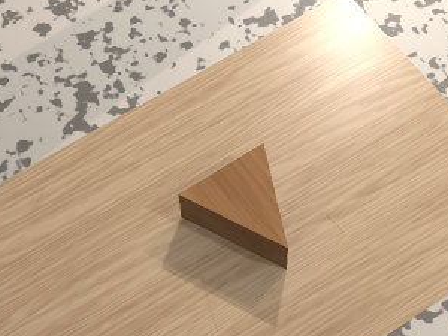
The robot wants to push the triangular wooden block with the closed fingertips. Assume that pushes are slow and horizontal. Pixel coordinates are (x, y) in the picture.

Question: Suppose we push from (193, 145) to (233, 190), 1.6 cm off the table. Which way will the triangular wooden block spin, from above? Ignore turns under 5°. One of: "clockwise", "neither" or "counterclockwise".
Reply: neither
